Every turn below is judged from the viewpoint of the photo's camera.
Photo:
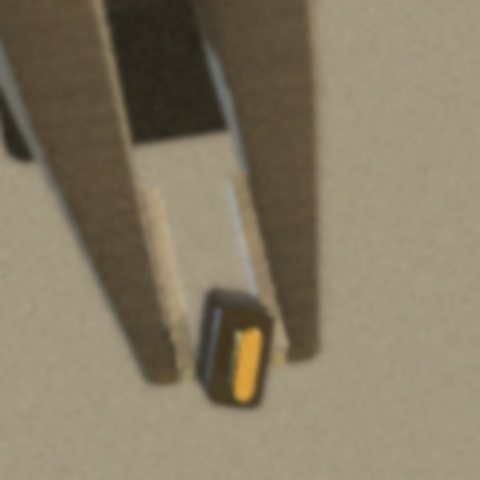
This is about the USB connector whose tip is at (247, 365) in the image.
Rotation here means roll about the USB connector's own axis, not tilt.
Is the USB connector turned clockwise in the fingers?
Yes

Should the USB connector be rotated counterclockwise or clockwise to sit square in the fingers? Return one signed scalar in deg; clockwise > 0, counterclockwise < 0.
-17.9
